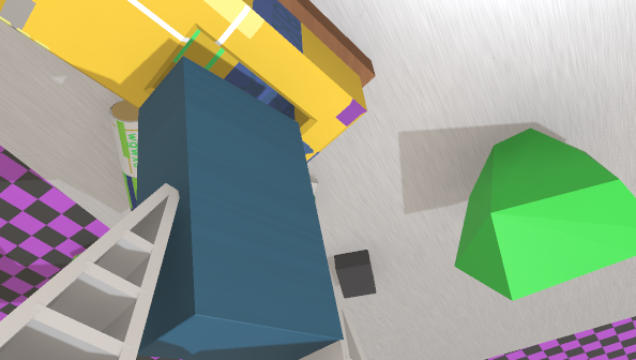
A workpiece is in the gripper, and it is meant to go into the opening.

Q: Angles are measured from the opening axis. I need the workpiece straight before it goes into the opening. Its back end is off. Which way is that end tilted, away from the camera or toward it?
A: Away from the camera.
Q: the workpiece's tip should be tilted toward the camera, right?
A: no
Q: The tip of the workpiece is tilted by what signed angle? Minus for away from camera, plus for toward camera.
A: +11°
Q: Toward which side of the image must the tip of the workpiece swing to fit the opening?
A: Right
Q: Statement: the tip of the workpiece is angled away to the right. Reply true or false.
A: false
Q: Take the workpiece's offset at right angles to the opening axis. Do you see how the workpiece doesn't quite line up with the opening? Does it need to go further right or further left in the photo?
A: It needs to go further right.
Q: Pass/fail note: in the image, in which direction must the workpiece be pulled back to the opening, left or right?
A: Right
